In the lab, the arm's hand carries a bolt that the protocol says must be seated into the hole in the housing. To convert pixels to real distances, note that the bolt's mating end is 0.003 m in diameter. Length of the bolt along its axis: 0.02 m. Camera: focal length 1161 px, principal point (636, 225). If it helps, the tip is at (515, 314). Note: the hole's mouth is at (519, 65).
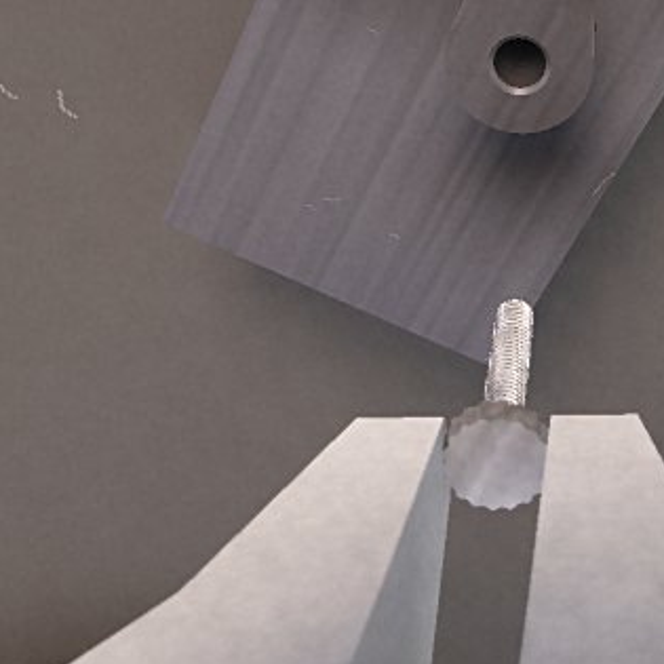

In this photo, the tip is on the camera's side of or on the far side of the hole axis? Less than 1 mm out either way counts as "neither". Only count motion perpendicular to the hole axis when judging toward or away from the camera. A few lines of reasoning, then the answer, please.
Tip at (515, 314), hole at (519, 65)
Gap along the axis ≈ 11.4 mm
Pushed straight in, it lands at (524, 245)
Its miss has a component of 176.5 px away from the camera
Scale that way ≈ 10.61 px/mm
Offset = 176.5 / 10.61 = 16.6 mm
Final answer: far side

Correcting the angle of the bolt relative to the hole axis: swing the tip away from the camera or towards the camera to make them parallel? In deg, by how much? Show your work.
If it were straight, the bolt would be seen about 33° from end-on
It's seen about 29° from end-on
Its back end leans 33 - 29 = 4° towards the camera, so its tip points away from the camera
Final answer: towards, 4°

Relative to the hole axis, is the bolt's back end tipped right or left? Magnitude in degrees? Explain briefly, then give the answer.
Tip at (515, 314)
10 mm back along its center line: (506, 381)
If it were straight, that would be at (505, 388)
The difference has a component of 0.2 px right
At about 13.88 px/mm, that's 0.2 / 13.88 = 0.0 mm
Its back end leans asin(0.0 / 10) = 0° that way
Final answer: 0°
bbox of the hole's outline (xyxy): [492, 40, 545, 89]
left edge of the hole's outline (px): (493, 60)
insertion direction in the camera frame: [-0.02, -0.47, 0.88]
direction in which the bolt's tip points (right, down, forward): [-0.04, -0.42, 0.91]
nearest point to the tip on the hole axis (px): (509, 120)
